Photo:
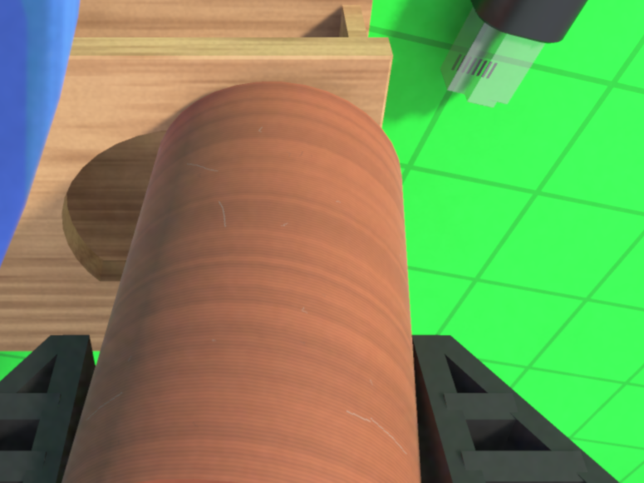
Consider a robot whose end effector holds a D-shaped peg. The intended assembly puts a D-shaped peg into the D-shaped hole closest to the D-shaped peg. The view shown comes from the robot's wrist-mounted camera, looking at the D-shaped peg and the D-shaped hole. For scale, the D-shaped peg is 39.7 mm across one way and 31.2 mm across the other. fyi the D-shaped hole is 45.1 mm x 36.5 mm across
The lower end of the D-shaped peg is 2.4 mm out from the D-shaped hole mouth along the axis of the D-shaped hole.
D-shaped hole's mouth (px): (191, 229)
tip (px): (276, 182)
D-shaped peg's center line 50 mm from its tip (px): (244, 472)
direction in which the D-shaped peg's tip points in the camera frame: [0.11, -0.65, 0.75]
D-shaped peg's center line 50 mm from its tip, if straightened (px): (294, 476)
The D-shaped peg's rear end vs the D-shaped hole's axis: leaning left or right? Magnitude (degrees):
left, 7 deg
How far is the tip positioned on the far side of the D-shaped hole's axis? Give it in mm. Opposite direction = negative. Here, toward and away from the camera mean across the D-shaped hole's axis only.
-13.5
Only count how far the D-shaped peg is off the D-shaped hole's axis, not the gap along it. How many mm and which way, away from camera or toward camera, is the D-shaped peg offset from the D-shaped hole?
13.5 mm toward the camera.
